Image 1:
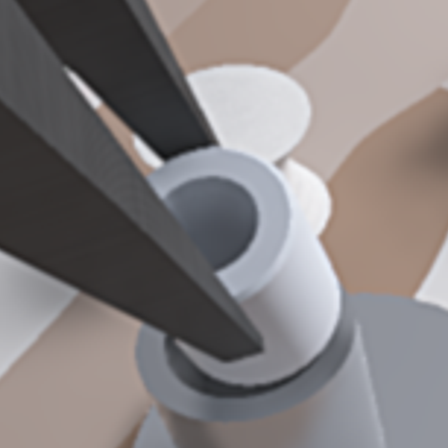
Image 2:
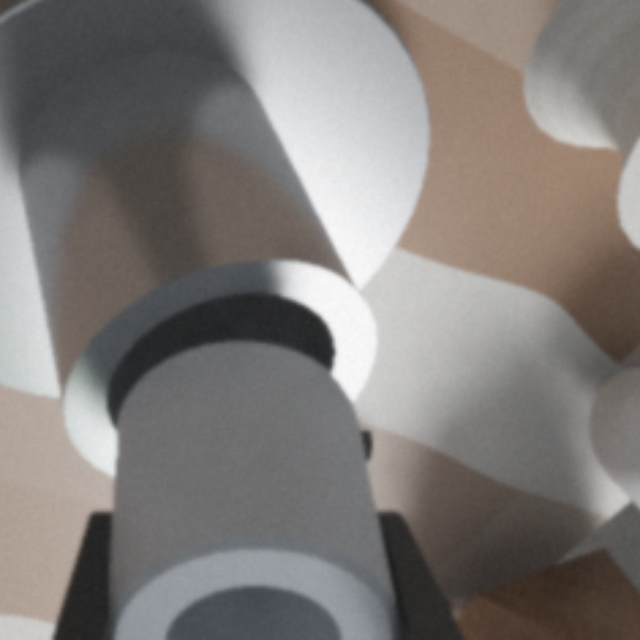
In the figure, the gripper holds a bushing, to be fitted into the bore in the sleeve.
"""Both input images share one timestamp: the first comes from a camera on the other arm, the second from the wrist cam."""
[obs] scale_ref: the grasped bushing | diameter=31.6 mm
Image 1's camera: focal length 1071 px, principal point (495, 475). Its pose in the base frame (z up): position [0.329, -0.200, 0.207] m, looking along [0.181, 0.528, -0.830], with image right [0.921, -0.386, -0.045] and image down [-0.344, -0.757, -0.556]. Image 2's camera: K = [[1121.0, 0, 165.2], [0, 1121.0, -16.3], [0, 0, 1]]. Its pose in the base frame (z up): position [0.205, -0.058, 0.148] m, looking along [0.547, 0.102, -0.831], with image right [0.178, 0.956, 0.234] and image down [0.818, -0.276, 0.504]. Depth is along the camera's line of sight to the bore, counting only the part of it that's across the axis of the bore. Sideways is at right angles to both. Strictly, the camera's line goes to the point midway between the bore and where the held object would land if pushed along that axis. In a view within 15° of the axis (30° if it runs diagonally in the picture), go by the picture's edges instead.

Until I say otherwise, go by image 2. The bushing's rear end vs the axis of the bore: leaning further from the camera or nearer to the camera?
Nearer
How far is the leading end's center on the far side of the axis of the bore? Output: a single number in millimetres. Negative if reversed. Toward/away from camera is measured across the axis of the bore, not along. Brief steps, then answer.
Image 2: leading end at (237, 435), bore at (223, 380)
Image 1: leading end at (258, 308), bore at (246, 333)
Let g be the gap along the axis, d the offset away from image 2's camera, and s the offset to the right in image 2
s ≈ -0.7 mm
In image 2 it looks 6.9 mm out along the axis: 0.8 g + 0.6 d = 6.9
In image 1 it looks 3.8 mm across the axis (right is positive): 1.0 d - 0.08 s = 3.8
Solving: g = 5.8 mm, d = 3.7 mm
Answer: 3.7
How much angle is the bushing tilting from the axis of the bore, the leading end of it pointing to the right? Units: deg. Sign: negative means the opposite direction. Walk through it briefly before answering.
Leading end at (237, 435)
20 mm back along its center line: (247, 571)
If it were straight, that would be at (286, 580)
The difference has a component of 34.3 px to the left
At about 8.71 px/mm, that's 34.3 / 8.71 = 3.9 mm
Its rear end leans asin(3.9 / 20) = 11° that way, so its leading end points to the right
Answer: 11
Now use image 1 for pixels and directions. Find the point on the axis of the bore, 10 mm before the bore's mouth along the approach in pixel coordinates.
(233, 297)
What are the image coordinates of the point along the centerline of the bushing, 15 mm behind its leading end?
(231, 268)
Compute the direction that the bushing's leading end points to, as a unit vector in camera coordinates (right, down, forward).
[0.11, 0.33, 0.94]
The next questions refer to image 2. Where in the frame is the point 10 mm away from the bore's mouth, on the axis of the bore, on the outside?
(245, 444)
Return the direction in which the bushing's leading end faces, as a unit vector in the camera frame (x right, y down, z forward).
[0.00, -0.41, 0.91]
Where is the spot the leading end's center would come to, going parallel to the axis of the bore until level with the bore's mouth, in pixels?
(224, 399)
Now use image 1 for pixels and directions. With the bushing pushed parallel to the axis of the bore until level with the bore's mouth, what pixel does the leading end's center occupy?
(265, 328)
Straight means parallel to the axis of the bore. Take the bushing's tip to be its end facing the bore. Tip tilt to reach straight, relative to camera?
12° toward the camera.
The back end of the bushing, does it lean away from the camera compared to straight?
No
